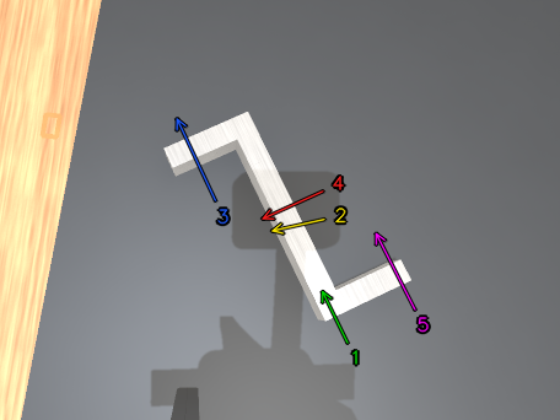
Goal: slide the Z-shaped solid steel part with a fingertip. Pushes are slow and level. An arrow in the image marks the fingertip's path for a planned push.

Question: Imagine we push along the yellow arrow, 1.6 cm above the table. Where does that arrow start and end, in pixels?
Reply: From (324, 219) to (272, 230)

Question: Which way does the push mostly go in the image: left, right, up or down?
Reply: left

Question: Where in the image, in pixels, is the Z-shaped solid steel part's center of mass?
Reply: (283, 216)

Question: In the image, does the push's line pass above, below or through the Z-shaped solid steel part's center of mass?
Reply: Below it

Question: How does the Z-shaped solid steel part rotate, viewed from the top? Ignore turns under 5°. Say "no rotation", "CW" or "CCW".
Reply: CW
